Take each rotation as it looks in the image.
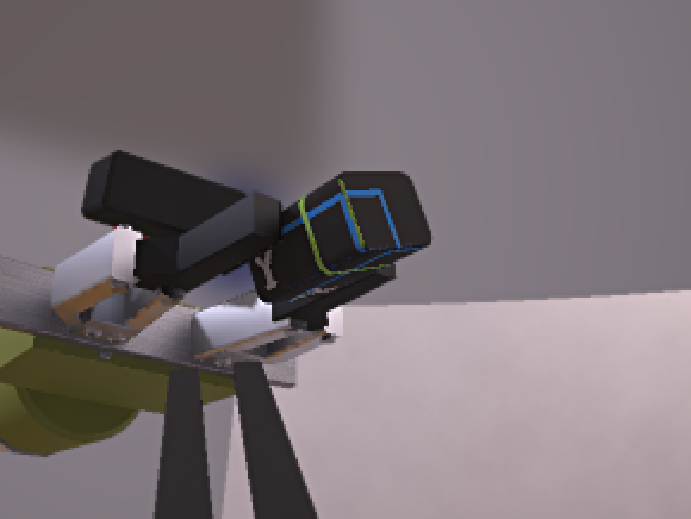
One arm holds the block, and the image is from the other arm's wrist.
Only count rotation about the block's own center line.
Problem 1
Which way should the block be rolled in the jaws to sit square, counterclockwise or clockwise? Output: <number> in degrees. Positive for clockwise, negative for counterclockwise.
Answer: 20
